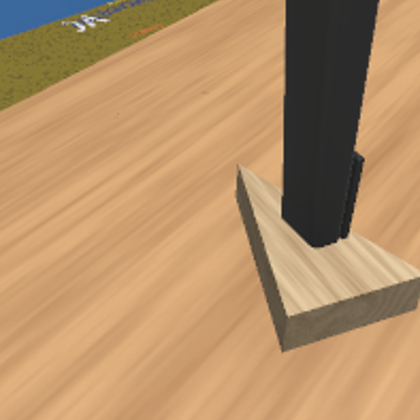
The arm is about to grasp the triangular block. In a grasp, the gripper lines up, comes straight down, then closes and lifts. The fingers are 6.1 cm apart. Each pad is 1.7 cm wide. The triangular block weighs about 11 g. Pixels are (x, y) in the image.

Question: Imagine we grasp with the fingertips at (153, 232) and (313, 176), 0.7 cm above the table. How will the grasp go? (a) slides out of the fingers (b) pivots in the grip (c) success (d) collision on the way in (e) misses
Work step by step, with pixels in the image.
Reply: Way in: clear.
The fingers overlap it by 0.5 cm from their tips.
Width at the pads: 1.1 cm
Once gripped, the pads press on it about 15° from head-on.
Weight: about 11 g
Center of mass: (309, 261), 3.3 cm horizontally from the middle of where it's gripped
The pads can hold that.
Answer: c
